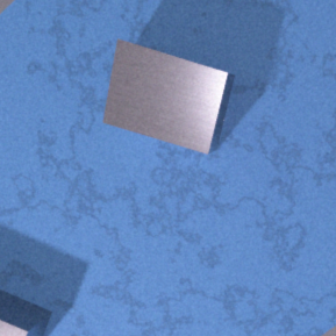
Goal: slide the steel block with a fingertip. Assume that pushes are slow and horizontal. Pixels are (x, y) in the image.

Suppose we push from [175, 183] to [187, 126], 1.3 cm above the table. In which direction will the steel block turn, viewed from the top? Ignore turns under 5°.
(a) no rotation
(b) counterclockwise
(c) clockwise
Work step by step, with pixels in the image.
In the image, it goes mostly up.
The center of mass is at [170, 98].
The push's line passes right of the center of mass.
Pushing up, right of the center of mass, turns it counterclockwise.
Answer: b
